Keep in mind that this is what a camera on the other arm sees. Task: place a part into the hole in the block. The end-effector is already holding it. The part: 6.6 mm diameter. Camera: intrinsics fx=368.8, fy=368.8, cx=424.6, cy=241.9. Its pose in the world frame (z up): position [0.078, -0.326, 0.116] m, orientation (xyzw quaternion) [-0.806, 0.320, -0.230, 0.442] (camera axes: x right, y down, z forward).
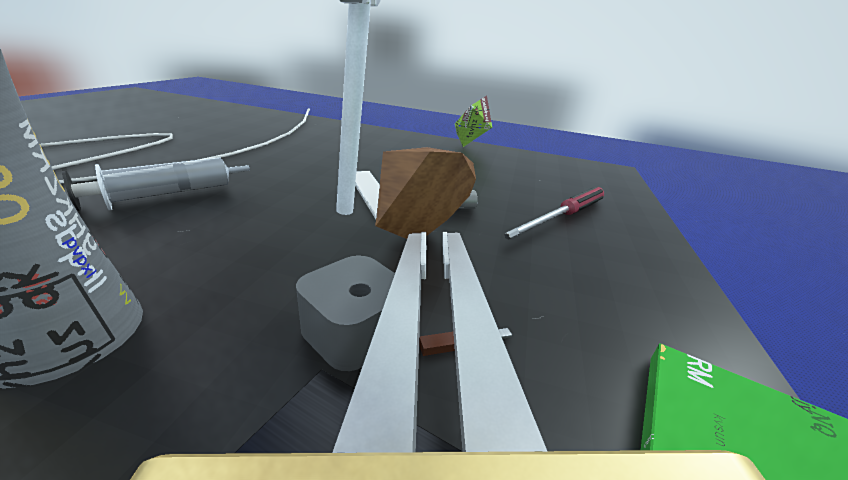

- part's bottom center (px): (344, 210)
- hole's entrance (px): (360, 289)
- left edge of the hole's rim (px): (349, 290)
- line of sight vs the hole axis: 52.1°
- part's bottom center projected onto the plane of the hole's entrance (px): (345, 264)
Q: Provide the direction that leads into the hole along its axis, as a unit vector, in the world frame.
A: [0.00, 0.00, -1.00]
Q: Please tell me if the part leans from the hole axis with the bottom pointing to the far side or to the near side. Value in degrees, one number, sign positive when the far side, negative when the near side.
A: 1.5
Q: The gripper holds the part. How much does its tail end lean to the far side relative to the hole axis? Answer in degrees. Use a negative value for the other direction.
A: -1.5
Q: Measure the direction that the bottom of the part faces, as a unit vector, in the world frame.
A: [-0.05, 0.07, -1.00]
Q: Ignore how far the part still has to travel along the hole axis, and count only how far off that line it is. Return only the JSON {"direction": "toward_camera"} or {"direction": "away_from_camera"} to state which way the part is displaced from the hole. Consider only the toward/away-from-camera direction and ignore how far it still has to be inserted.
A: {"direction": "away_from_camera"}
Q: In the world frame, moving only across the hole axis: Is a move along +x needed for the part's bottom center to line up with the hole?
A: no
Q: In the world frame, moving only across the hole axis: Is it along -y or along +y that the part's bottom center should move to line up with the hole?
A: -y
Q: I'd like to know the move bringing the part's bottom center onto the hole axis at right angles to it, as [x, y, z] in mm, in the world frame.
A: [-6.1, -17.9, 0.0]
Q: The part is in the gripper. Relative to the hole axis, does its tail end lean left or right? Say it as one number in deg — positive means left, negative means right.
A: -4.8
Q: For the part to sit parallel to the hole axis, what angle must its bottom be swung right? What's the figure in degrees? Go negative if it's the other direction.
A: 4.8
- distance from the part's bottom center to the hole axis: 18.9 mm
